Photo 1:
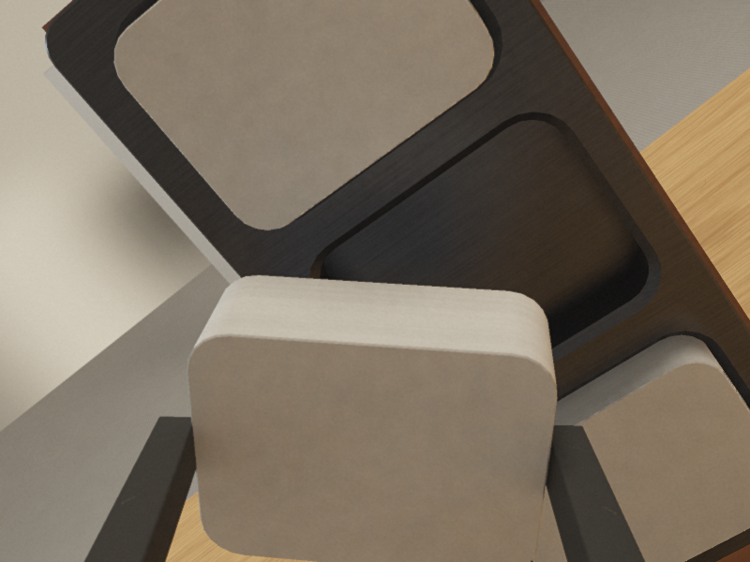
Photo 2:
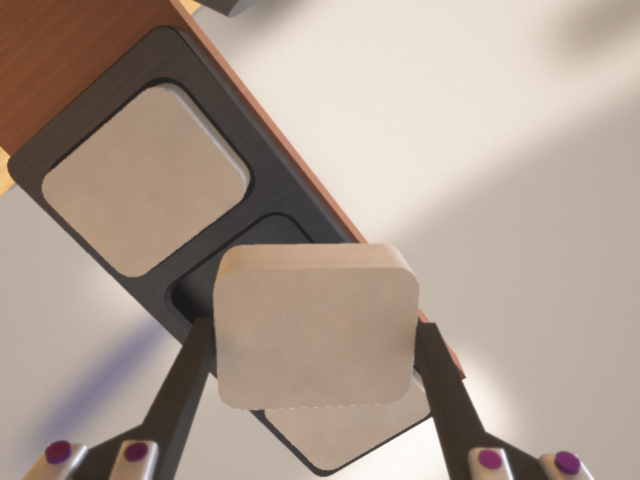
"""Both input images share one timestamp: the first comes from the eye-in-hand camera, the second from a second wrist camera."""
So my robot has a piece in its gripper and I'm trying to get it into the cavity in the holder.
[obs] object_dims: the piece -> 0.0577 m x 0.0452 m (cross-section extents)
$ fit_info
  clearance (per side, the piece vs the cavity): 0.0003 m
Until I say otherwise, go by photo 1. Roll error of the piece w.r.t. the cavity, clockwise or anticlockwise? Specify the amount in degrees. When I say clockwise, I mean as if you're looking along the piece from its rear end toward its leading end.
38° clockwise
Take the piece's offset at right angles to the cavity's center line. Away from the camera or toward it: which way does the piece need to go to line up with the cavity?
toward
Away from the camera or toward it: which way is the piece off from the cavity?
away
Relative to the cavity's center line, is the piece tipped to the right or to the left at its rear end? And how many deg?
4° left
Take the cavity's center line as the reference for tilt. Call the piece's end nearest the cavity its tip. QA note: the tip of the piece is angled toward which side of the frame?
Right
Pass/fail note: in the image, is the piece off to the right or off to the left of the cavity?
Off to the left
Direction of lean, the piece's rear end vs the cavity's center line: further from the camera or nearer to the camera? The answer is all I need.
further
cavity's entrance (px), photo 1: (483, 279)
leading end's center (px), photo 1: (379, 392)
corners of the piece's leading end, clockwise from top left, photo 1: (217, 272), (552, 293), (527, 501), (231, 477)
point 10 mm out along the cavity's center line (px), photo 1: (488, 300)
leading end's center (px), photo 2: (312, 309)
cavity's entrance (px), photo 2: (258, 298)
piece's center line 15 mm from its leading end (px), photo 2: (315, 332)
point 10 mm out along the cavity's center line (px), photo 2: (255, 311)
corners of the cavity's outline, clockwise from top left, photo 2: (160, 297), (280, 208), (354, 298), (239, 375)
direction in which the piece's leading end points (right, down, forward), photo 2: [-0.09, -0.32, 0.94]
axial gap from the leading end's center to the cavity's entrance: 27.6 mm
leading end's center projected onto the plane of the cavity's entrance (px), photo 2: (312, 272)
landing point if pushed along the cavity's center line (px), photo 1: (383, 324)
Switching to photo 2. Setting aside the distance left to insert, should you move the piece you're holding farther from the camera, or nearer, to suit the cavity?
Farther
